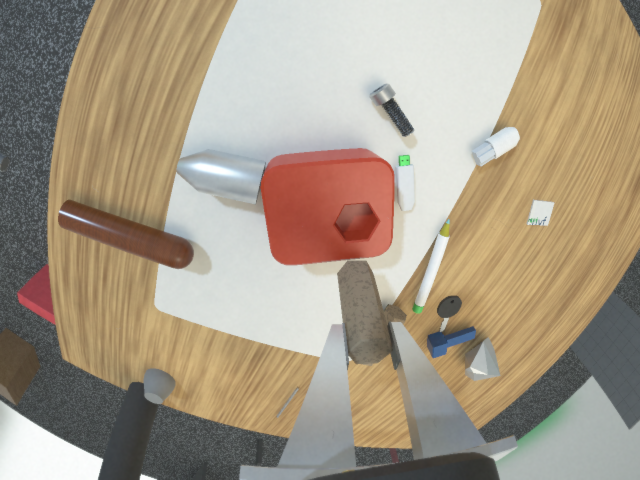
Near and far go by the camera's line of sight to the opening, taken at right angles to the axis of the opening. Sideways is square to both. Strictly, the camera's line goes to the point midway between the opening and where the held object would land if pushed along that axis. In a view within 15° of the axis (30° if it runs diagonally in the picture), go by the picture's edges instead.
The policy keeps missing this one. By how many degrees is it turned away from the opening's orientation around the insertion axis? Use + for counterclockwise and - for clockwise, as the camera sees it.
-5°
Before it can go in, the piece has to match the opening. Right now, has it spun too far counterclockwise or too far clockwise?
clockwise
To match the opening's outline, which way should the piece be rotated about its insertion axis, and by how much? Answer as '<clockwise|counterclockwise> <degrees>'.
counterclockwise 5
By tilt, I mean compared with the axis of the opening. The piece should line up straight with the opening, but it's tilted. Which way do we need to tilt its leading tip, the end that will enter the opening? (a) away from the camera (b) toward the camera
a
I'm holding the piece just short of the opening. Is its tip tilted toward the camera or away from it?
Toward the camera.
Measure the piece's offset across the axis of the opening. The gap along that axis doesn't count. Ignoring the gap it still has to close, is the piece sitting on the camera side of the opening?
No
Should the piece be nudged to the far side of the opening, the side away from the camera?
No
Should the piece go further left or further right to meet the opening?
right
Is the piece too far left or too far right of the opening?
left
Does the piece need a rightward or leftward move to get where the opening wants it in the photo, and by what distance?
Rightward, 12.5 mm
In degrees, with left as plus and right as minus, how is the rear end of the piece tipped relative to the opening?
+5°
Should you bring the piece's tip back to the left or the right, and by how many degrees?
The left, 5°
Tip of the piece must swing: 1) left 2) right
1
